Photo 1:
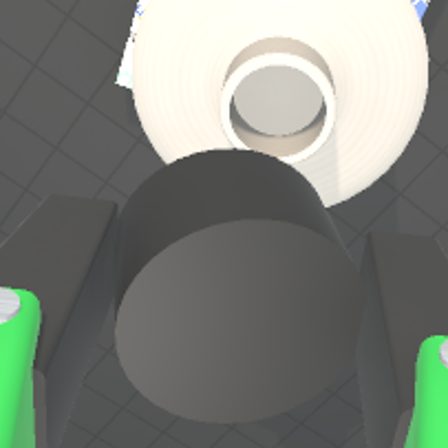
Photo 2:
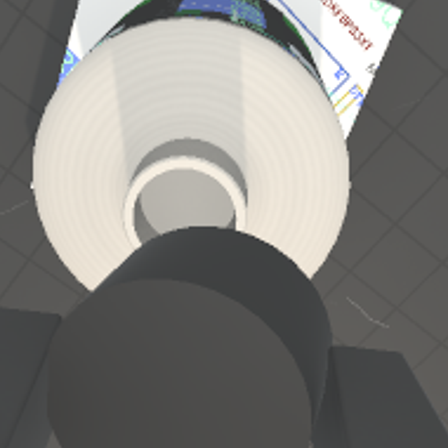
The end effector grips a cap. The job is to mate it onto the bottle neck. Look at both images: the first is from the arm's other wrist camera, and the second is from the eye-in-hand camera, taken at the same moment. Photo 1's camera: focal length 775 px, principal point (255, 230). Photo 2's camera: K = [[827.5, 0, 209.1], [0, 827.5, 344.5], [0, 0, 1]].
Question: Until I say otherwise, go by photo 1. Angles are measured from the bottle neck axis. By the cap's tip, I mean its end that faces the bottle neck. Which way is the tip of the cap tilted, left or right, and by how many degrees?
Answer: Left, 13 degrees
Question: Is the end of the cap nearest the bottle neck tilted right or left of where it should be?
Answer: left
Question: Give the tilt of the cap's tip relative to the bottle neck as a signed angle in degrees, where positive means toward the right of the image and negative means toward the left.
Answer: -13°
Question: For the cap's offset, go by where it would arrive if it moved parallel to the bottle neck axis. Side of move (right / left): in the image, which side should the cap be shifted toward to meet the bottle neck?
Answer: Right
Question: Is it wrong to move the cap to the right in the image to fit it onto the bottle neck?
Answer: No
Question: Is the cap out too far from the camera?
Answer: Yes
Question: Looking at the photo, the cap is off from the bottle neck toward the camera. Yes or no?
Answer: No
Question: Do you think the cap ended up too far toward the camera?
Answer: No
